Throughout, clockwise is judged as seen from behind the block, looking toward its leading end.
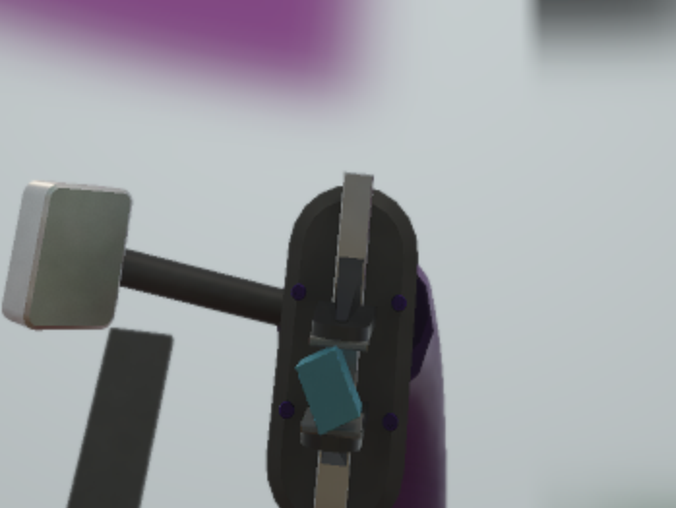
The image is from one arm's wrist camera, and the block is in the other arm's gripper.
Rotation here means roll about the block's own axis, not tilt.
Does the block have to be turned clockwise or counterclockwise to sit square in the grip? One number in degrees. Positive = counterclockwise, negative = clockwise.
28

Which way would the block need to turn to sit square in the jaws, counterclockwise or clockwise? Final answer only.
counterclockwise

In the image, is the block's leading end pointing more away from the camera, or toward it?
toward
